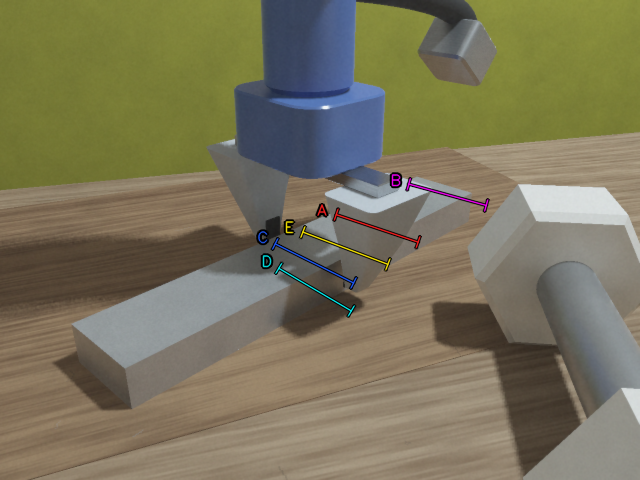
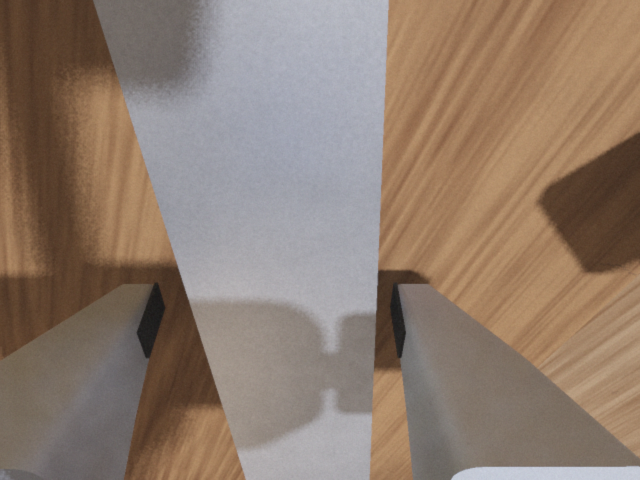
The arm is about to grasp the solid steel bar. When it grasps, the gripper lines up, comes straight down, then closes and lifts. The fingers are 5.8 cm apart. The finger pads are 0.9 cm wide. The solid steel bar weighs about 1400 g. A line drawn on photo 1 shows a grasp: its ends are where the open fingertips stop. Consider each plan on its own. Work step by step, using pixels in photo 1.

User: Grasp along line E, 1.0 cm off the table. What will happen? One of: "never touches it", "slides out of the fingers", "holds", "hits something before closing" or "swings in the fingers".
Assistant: Open fingertips: (302, 232) and (387, 264)
Way in: clear.
The fingers overlap it by 0.9 cm from their tips.
Width at the pads: 4.1 cm
Once gripped, the pads press on it head-on.
Weight: about 1400 g
Center of mass: (313, 261), 2.1 cm horizontally from the middle of where it's gripped
That's more twist than the pads can resist.
Answer: swings in the fingers

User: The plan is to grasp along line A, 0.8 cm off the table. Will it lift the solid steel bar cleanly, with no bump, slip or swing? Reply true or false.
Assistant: Open fingertips: (336, 214) and (418, 242)
Way in: clear.
The fingers overlap it by 1.1 cm from their tips.
Width at the pads: 4.1 cm
Once gripped, the pads press on it head-on.
Weight: about 1400 g
Center of mass: (313, 261), 5.7 cm horizontally from the middle of where it's gripped
That's more twist than the pads can resist.
Answer: false
